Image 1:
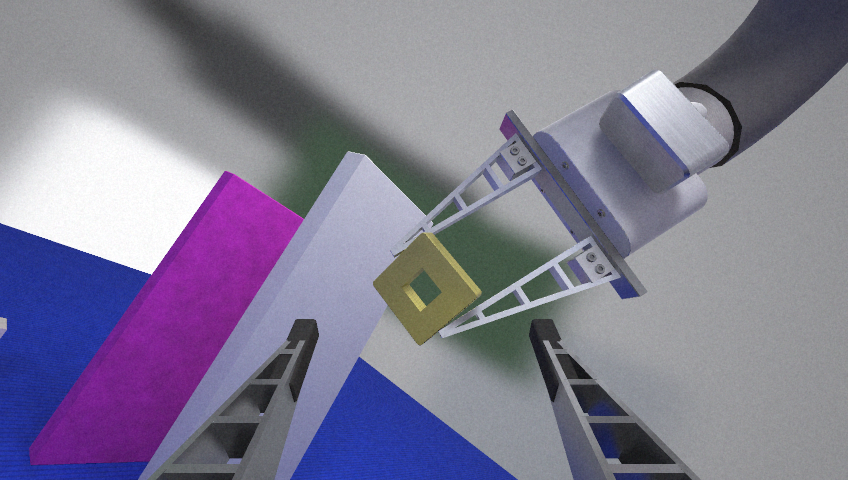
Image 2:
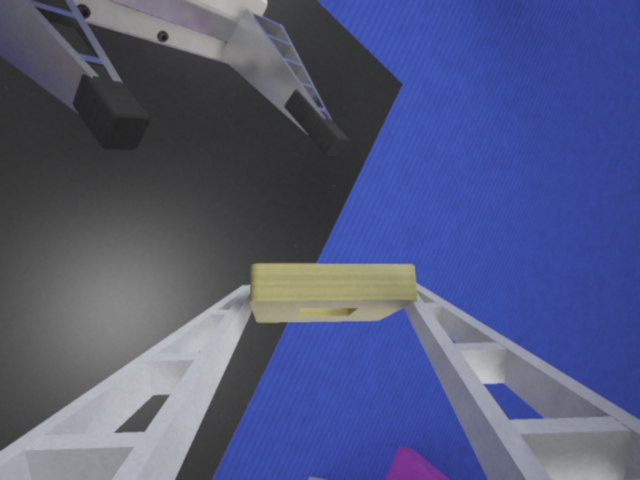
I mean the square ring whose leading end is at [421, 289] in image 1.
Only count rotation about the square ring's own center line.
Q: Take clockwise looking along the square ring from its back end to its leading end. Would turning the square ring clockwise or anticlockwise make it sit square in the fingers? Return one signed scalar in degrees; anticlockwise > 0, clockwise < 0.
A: 8
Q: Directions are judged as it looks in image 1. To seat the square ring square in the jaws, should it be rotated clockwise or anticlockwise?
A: clockwise
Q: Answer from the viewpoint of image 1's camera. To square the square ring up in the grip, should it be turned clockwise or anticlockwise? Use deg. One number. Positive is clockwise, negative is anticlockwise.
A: 8
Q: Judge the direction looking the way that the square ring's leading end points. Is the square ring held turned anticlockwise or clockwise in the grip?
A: clockwise
